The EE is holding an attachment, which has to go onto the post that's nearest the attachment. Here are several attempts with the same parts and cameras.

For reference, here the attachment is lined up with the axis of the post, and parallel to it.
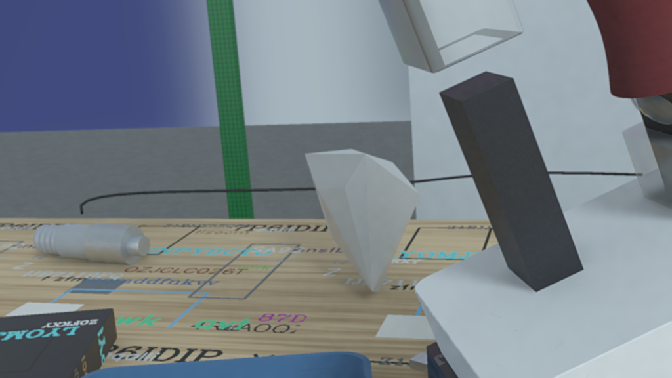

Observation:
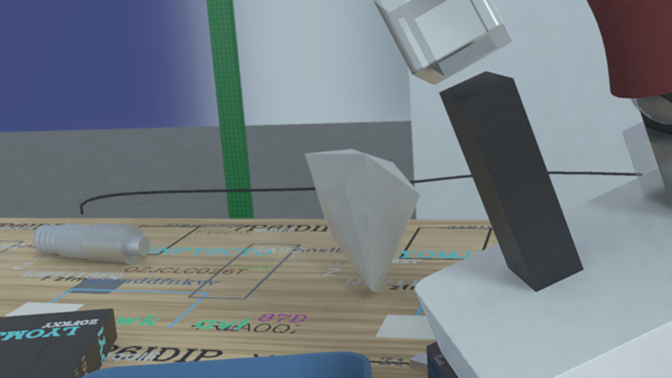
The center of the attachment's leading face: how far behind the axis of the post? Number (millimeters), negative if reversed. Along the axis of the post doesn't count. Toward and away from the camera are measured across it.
0

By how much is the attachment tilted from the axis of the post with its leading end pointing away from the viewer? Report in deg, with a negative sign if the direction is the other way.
-20

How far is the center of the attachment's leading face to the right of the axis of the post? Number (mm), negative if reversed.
0

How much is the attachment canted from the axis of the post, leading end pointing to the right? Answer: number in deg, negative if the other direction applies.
7

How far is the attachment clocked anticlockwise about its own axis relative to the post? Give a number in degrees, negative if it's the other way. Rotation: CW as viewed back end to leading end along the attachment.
-18

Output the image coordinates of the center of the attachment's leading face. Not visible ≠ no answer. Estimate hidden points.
[465, 57]

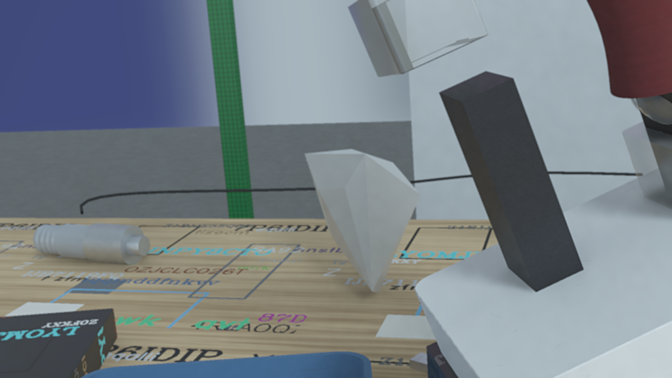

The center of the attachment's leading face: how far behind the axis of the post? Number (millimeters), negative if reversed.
7

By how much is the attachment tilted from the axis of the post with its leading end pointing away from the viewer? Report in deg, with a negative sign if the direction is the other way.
-6

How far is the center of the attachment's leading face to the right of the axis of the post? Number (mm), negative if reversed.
-7

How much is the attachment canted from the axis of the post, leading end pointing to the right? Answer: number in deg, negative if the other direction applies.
1

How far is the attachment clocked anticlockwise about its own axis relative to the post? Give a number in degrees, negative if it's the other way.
2

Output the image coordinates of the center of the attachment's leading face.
[430, 57]

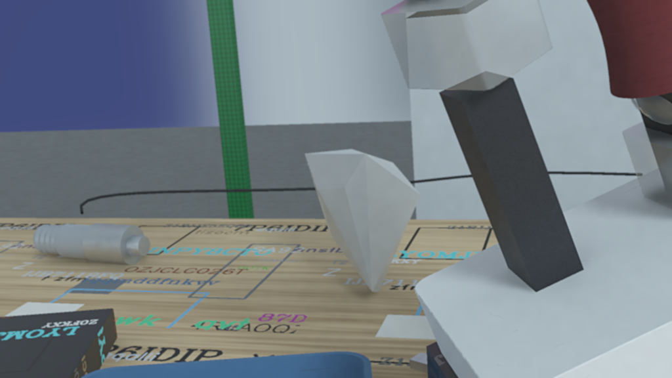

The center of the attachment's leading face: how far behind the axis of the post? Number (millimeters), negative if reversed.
0

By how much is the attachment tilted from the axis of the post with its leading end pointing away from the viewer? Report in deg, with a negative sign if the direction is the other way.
6

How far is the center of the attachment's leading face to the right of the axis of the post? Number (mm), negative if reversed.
2

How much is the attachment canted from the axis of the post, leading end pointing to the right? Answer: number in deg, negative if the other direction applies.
-2

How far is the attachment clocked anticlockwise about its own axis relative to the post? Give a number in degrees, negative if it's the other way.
25

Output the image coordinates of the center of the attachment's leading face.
[478, 68]

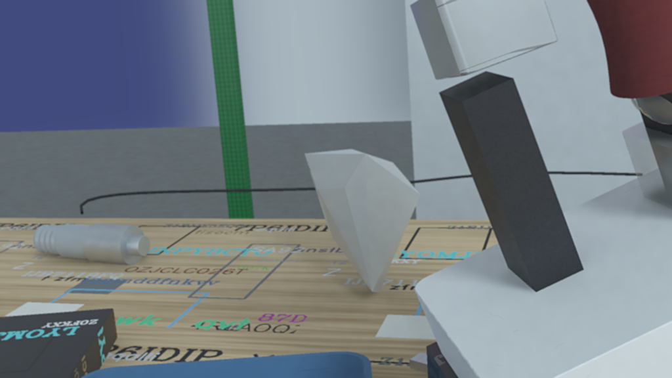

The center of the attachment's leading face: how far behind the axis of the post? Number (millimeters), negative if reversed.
-1

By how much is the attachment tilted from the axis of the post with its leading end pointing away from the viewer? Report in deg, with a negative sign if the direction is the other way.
-8

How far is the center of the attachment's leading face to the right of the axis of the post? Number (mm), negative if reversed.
6

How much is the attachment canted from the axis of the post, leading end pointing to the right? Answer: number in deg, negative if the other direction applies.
-2

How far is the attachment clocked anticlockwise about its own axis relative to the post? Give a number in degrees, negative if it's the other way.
0

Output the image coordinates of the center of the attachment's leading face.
[493, 61]

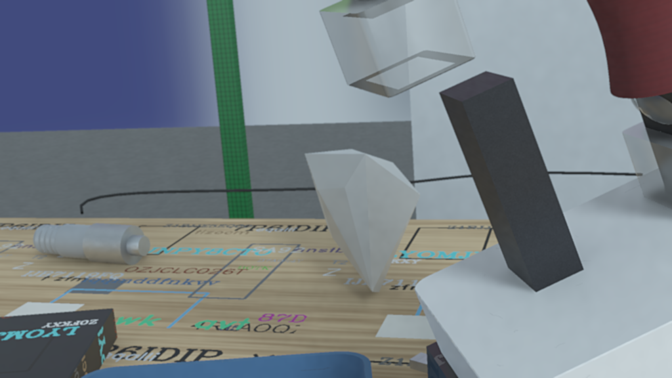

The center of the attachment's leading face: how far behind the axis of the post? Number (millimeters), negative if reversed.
-3

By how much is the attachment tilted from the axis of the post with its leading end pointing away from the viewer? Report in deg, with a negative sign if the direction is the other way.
3

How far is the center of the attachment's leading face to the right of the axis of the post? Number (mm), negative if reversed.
-13

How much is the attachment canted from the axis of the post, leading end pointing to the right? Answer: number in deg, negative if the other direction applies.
-2

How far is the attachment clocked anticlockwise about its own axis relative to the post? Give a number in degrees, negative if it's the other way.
8

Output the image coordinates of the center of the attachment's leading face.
[408, 72]

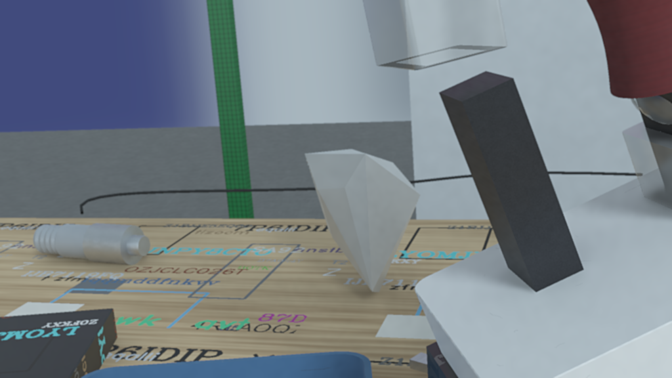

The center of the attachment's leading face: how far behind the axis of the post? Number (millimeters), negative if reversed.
-2

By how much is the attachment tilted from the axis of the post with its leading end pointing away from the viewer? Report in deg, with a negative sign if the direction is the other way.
-3

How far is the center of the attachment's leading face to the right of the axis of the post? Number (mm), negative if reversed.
-5

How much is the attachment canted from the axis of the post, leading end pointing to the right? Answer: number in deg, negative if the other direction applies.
-10

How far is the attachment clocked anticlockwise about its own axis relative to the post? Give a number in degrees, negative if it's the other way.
7

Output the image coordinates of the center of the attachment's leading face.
[438, 56]
